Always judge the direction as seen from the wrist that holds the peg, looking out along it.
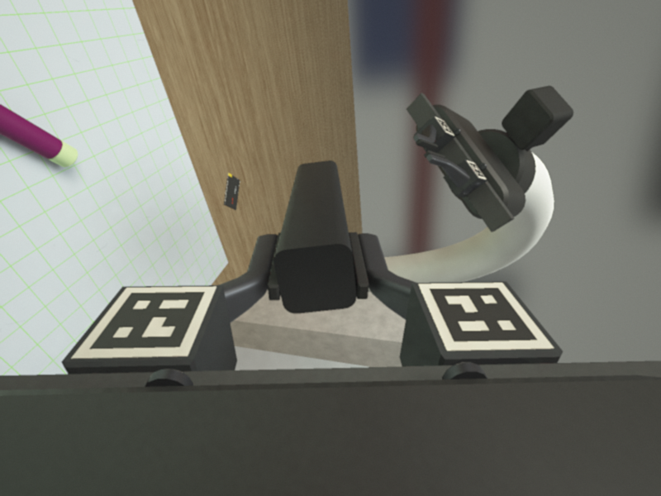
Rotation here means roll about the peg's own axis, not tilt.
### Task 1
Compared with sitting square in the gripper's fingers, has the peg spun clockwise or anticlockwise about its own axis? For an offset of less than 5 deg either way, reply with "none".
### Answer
anticlockwise

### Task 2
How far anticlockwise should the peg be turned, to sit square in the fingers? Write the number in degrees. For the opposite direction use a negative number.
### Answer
-7
